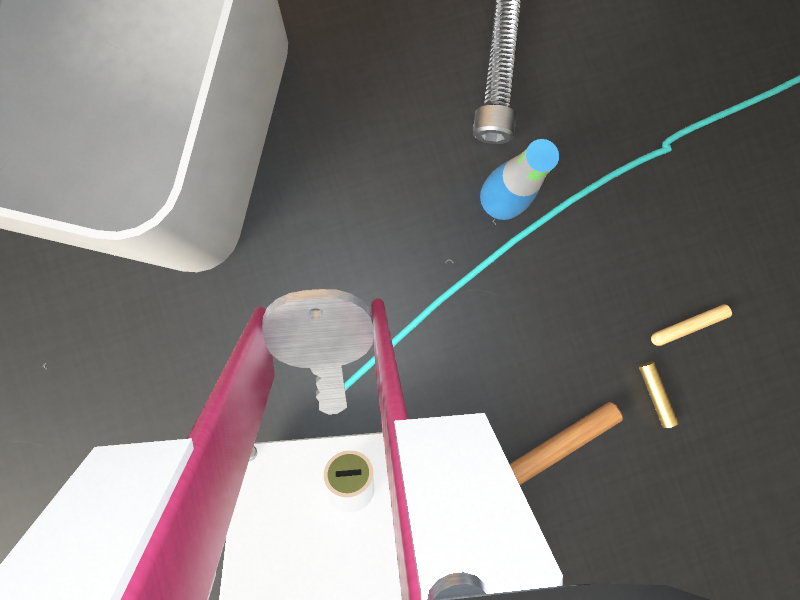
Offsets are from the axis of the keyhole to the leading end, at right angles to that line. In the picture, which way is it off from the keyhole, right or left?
left

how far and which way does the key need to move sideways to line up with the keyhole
2 mm right

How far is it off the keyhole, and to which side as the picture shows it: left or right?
2 mm to the left
